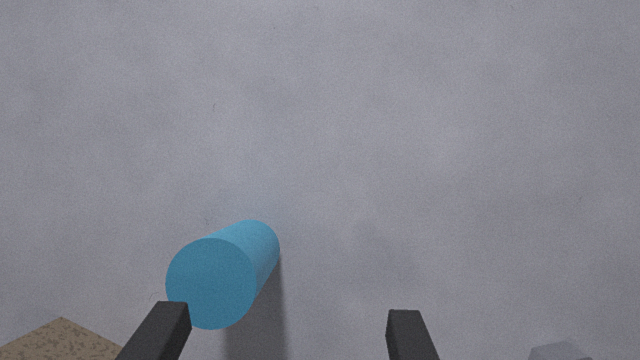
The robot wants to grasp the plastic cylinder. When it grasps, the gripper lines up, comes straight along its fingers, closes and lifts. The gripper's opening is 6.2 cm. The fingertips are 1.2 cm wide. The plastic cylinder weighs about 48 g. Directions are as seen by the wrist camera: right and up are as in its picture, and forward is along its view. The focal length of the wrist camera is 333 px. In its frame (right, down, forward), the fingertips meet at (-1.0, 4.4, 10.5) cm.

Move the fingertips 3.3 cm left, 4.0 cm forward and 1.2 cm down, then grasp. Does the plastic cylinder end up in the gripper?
No
